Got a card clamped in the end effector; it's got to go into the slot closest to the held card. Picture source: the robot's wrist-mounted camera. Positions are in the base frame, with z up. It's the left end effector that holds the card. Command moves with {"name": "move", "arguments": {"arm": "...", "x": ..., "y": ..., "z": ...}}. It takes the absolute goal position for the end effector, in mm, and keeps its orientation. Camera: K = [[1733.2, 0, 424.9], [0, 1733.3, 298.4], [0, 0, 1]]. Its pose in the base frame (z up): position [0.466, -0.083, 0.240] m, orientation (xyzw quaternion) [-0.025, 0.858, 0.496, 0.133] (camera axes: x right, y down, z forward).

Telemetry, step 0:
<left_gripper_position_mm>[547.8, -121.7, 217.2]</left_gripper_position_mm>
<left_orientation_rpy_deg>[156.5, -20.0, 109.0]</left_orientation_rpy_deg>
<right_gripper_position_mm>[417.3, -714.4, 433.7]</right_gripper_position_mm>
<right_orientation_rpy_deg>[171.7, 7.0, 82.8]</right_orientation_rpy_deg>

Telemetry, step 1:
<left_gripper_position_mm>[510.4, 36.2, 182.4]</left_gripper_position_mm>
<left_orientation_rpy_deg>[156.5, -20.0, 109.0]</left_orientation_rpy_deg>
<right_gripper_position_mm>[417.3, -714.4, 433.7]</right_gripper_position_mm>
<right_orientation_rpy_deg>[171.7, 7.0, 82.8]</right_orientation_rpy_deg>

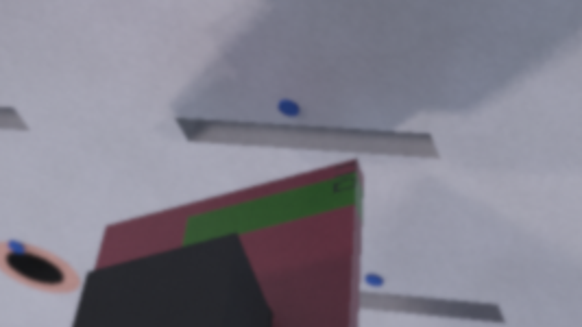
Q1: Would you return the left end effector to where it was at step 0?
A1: {"name": "move", "arguments": {"arm": "left", "x": 547.8, "y": -121.7, "z": 217.2}}

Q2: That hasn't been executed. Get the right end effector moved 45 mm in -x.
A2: {"name": "move", "arguments": {"arm": "right", "x": 372.3, "y": -714.4, "z": 433.7}}
